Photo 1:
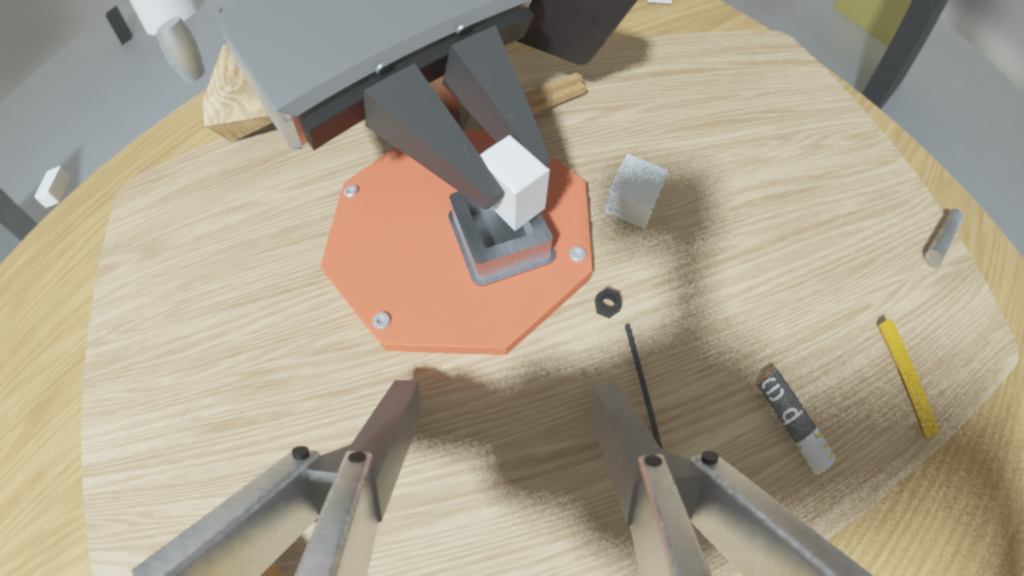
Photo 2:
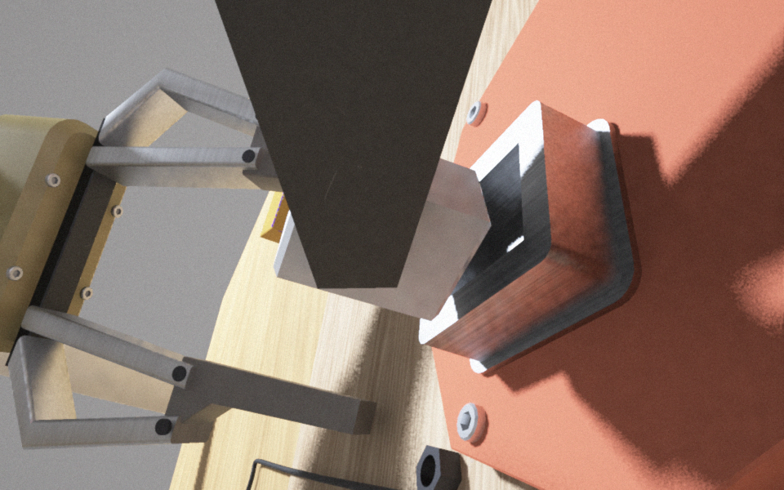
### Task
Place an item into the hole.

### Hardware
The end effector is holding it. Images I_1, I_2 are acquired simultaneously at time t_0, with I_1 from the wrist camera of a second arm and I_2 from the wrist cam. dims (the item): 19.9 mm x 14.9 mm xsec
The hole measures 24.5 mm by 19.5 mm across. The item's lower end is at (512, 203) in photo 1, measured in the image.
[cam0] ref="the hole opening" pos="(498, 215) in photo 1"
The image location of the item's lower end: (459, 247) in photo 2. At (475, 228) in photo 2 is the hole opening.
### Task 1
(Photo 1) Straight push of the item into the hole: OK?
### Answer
Not yet. Swing the item's back end 7° further from the camera, pivoting on its leading end. Turn it 20° clockwise, as seen from its back end. Shift the item 5.4 mm to the left and 2.8 mm nearer to the camera. Then push it straight in.
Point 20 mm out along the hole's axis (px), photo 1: (496, 181)
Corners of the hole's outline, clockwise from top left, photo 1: (465, 200), (511, 186), (534, 232), (485, 248)
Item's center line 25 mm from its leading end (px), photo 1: (512, 164)
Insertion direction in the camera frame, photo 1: [0.02, 0.47, 0.88]
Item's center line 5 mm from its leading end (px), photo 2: (430, 237)
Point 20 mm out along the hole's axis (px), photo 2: (367, 184)
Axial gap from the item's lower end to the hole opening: 3.7 mm
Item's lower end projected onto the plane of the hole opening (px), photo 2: (478, 254)
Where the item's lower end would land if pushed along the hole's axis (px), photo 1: (512, 209)

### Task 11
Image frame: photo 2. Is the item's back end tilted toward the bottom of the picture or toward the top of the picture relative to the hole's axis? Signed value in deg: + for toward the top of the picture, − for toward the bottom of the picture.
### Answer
-3

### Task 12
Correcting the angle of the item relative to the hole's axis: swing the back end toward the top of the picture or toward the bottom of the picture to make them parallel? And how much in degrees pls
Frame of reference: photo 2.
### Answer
Up, 3°
